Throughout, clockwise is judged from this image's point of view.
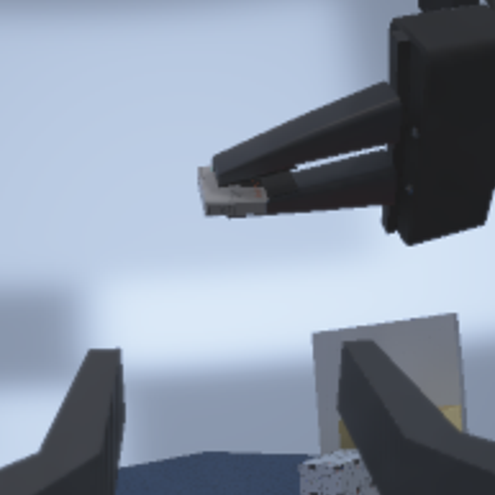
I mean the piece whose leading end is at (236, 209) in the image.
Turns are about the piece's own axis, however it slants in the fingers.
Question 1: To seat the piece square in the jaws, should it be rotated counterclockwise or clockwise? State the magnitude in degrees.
14 degrees counterclockwise
